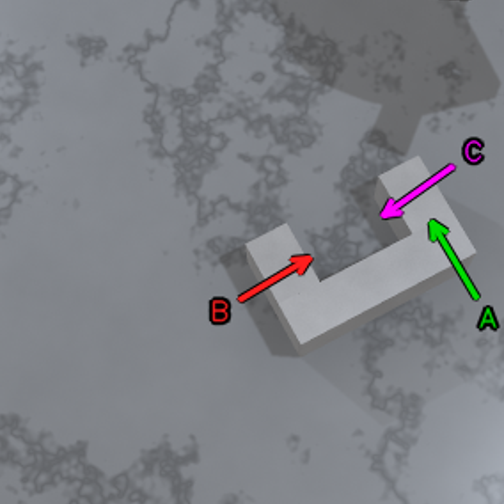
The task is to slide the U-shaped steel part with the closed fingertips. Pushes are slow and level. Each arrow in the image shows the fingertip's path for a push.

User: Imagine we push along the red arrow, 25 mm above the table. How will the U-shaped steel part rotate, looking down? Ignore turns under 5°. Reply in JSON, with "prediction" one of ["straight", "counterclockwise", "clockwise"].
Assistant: {"prediction": "clockwise"}
